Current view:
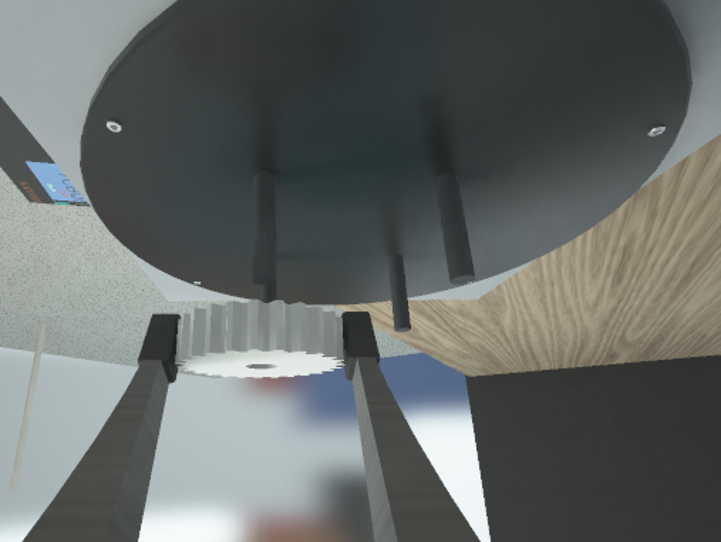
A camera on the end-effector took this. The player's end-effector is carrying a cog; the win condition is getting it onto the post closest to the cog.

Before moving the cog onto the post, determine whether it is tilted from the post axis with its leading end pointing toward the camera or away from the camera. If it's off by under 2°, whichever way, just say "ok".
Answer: ok
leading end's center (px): (261, 325)
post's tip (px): (264, 280)
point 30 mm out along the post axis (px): (264, 364)
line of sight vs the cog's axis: 75°
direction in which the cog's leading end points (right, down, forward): [-0.02, -0.95, 0.31]
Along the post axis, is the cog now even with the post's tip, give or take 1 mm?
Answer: no
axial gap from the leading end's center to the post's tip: 16.5 mm
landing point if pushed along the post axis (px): (262, 281)
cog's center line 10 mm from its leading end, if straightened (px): (261, 354)
